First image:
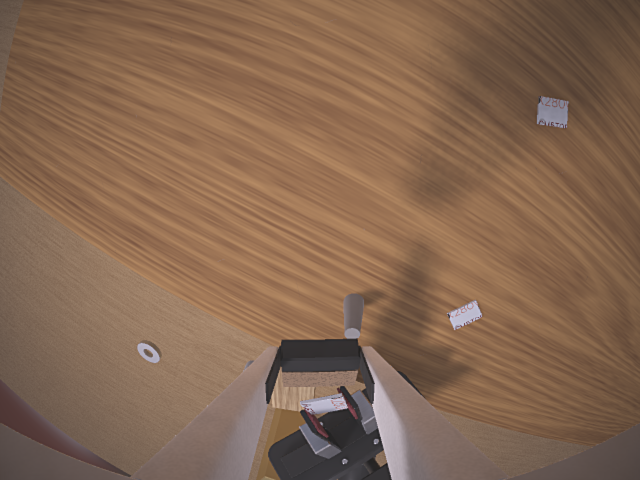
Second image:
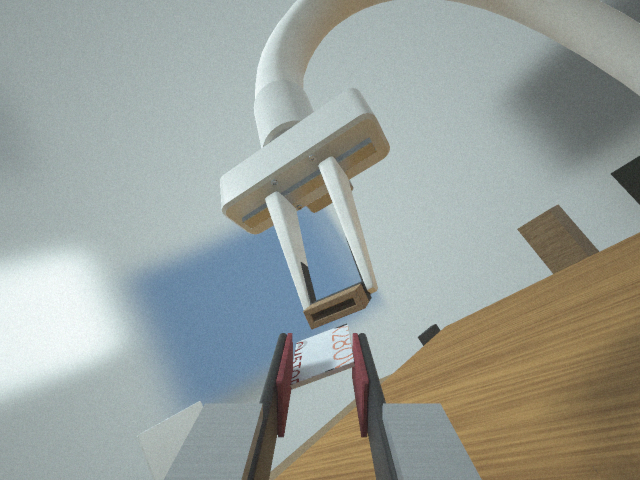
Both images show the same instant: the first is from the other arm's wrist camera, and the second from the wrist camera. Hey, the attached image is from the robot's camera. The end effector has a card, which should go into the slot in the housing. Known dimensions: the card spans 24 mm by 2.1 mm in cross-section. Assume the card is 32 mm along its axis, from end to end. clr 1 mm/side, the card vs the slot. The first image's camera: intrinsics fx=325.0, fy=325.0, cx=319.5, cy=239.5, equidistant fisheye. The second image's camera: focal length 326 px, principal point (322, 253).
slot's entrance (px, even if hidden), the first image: (318, 377)
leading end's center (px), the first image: (320, 398)
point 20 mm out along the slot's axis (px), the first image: (317, 395)
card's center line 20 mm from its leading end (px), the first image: (326, 406)
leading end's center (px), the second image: (322, 334)
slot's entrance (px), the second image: (332, 310)
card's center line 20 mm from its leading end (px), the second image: (322, 357)
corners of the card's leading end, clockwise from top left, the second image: (296, 342), (347, 323), (348, 327), (298, 346)
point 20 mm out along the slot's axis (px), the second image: (321, 321)
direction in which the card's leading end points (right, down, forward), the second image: [0.00, -0.20, 0.98]
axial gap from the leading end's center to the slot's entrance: 30.9 mm
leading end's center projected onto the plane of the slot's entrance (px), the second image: (339, 314)
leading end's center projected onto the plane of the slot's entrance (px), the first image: (323, 370)

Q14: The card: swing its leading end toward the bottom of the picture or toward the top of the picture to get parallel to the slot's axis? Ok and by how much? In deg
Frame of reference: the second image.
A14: 4° down

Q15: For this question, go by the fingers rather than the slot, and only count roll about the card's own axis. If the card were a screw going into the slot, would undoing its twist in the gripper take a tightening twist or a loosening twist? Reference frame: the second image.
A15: It would take a tightening twist of 22 degrees.

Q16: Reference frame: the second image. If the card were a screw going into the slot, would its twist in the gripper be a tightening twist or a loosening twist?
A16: It would be a loosening twist of 22 degrees.

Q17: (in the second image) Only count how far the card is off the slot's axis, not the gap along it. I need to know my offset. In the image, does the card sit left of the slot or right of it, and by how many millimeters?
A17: Right of it, 3.8 mm

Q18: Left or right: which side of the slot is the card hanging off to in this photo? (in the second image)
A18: right

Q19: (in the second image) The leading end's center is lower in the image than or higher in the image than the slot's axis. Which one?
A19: lower

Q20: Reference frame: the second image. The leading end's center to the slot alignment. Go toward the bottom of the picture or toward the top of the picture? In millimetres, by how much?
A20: 1.9 mm up

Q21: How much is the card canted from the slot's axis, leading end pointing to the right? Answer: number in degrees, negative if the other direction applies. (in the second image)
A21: -17

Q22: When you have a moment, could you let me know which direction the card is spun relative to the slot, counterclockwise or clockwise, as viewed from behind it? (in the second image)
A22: Clockwise
